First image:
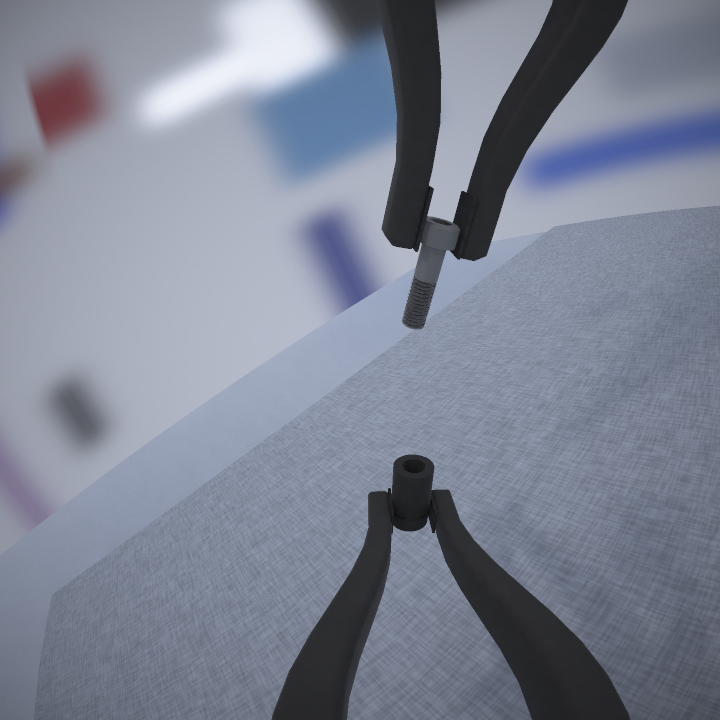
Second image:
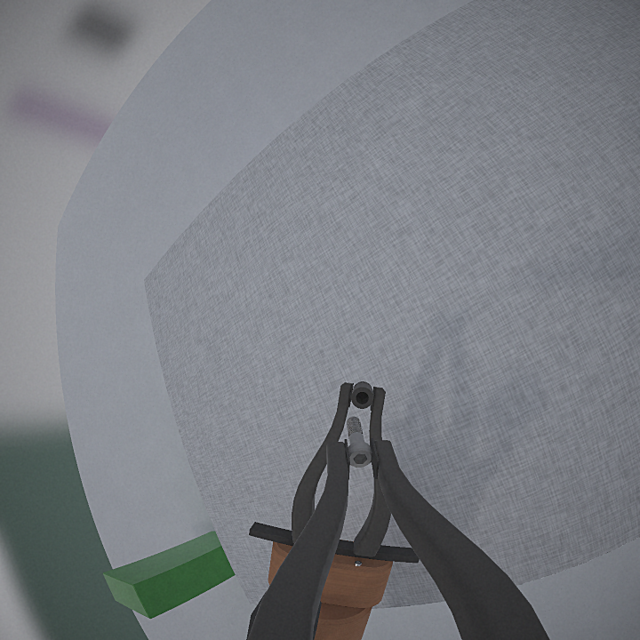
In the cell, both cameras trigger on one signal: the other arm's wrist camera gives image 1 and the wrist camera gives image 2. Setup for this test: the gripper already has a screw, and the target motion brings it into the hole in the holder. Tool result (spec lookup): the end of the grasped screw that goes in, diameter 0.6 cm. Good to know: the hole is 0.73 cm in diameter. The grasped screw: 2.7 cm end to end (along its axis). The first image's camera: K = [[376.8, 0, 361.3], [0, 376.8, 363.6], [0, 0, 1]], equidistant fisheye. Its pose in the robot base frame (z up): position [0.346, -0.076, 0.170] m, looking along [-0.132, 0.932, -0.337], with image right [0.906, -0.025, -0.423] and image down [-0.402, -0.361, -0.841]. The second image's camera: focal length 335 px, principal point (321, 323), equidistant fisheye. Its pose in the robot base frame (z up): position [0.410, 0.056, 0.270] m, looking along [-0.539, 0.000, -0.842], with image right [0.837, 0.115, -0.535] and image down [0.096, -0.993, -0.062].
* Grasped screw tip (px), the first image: (412, 323)
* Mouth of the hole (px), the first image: (413, 465)
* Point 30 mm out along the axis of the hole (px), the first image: (420, 375)
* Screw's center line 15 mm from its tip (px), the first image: (428, 269)
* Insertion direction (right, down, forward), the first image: [0.00, 0.94, 0.35]
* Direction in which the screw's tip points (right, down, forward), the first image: [-0.18, 0.80, 0.57]
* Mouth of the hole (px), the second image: (362, 398)
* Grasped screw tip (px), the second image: (353, 421)
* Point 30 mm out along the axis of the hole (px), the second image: (361, 410)
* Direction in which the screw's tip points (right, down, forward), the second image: [-0.02, -0.25, 0.97]
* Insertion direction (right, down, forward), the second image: [0.13, 0.03, 0.99]
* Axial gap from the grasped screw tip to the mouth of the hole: 45.0 mm
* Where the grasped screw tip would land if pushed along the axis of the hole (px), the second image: (356, 401)
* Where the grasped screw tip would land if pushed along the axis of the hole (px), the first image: (404, 470)
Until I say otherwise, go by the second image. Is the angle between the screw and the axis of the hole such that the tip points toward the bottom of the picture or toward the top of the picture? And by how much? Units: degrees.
16.2 degrees up
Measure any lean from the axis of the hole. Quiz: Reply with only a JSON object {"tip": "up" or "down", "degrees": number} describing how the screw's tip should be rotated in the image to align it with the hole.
{"tip": "down", "degrees": 16.2}
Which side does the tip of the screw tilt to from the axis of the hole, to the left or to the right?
Left
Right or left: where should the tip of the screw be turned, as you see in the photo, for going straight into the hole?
right
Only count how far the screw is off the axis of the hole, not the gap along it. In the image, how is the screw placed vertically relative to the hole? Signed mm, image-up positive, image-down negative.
-1.9 mm
